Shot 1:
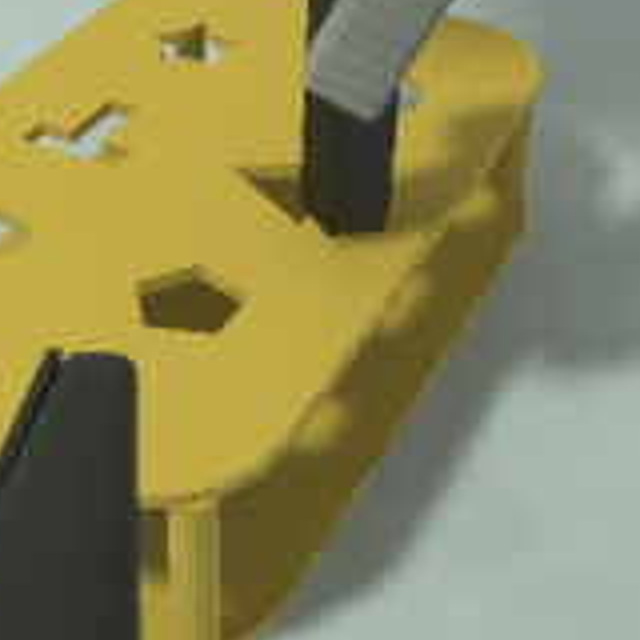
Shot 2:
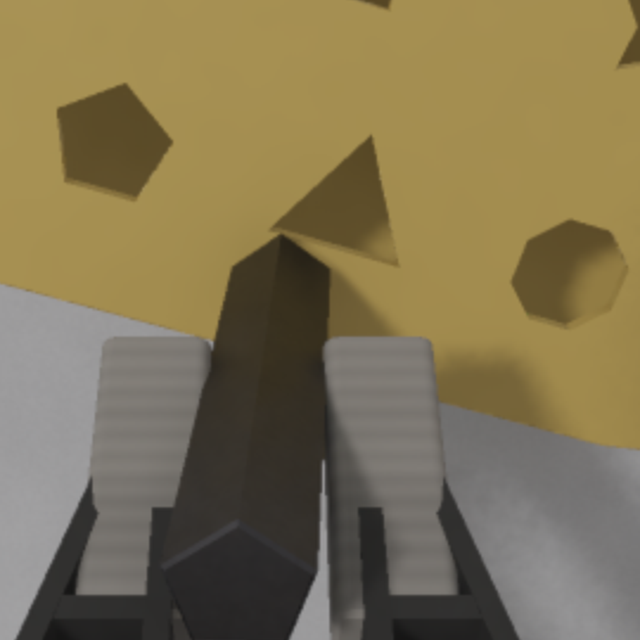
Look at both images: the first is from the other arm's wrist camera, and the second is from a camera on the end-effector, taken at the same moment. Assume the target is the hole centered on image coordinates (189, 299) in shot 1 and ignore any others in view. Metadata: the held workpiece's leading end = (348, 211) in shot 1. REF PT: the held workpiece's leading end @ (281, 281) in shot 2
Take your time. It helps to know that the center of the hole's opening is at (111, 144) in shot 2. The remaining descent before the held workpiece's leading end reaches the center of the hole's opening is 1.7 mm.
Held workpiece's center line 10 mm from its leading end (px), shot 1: (352, 141)
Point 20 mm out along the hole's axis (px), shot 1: (187, 144)
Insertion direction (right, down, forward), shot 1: [-0.04, 0.89, 0.46]
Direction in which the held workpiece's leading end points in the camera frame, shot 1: [-0.04, 0.86, 0.51]
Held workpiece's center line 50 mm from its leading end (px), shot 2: (249, 513)
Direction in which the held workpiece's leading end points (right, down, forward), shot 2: [0.06, -0.47, 0.88]
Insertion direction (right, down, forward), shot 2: [0.00, -0.46, 0.89]
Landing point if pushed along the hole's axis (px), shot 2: (281, 276)
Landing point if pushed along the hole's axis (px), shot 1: (347, 223)
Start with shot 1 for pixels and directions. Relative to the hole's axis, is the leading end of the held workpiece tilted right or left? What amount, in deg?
0°
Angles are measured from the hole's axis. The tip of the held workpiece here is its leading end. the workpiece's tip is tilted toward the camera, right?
no
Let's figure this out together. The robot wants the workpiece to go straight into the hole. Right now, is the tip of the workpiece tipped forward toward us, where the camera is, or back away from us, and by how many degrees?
Back away from us, 3 degrees.
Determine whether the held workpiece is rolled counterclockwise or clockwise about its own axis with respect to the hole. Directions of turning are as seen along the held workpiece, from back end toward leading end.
Counterclockwise
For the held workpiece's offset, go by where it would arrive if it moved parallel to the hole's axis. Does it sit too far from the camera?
Yes.
